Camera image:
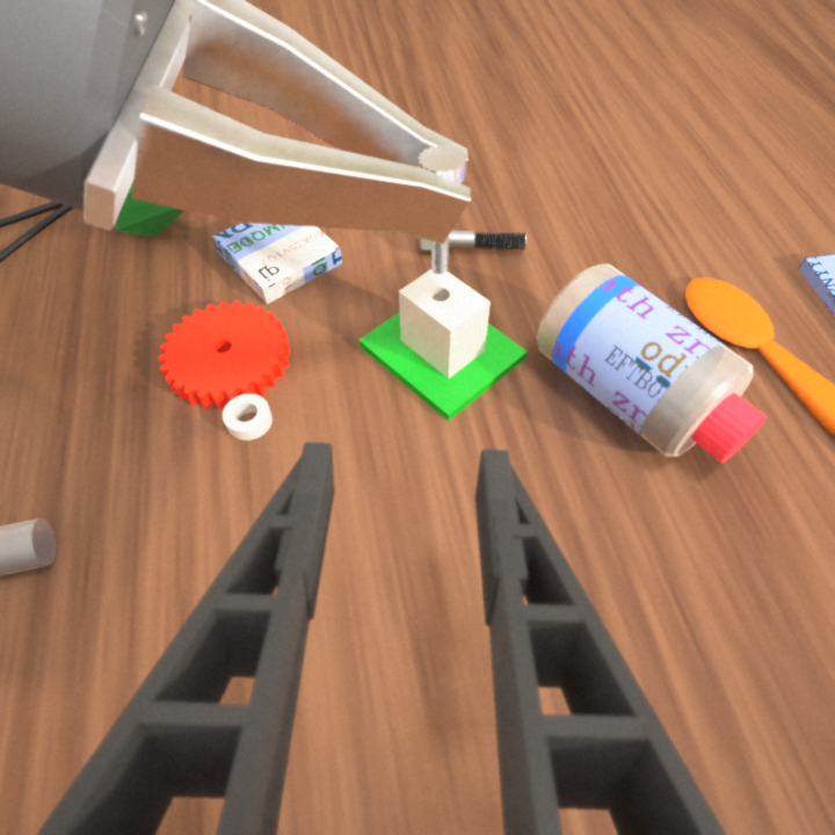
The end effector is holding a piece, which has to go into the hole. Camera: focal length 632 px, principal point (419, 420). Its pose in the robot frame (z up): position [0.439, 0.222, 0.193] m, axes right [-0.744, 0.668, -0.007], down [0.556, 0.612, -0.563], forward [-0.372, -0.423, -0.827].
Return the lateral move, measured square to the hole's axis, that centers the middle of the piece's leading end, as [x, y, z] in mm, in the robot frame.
[1.1, 1.8, 0.0]
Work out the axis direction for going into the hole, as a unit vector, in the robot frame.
[0.00, 0.00, -1.00]
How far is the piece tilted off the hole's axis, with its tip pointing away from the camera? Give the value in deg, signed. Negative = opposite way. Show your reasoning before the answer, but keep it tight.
Tip at (439, 269)
30 mm back along its center line: (441, 193)
If it were straight, that would be at (441, 196)
The difference has a component of 2.8 px away from the camera
At about 2.02 px/mm, that's 2.8 / 2.02 = 1.4 mm
Its top leans asin(1.4 / 30) = 3° that way, so its tip points towards the camera
Answer: -3
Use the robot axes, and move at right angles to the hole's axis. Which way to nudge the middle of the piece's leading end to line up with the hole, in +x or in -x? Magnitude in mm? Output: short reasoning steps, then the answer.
Move right ≈ 0.4 mm, along [-0.72, 0.70, 0.00]
Move away from the camera ≈ -2.1 mm, along [-0.70, -0.72, 0.00]
x: 0.4 × -0.72 + -2.1 × -0.7 = 1.2 mm
Answer: +x, 1.2 mm
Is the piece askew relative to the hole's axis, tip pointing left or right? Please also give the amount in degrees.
0 deg
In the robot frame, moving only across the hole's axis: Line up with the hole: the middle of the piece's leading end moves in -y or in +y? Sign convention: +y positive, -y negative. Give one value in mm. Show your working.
Move right ≈ 0.4 mm, along [-0.72, 0.70, 0.00]
Move away from the camera ≈ -2.1 mm, along [-0.70, -0.72, 0.00]
y: 0.4 × 0.7 + -2.1 × -0.72 = 1.8 mm
Answer: 1.8
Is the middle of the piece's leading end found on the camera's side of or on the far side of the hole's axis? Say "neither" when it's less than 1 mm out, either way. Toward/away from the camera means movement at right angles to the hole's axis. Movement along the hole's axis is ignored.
far side
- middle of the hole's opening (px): (440, 294)
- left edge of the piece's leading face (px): (431, 269)
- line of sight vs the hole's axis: 46 deg
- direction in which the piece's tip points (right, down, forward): [0.01, 0.60, 0.80]
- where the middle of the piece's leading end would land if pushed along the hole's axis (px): (439, 290)
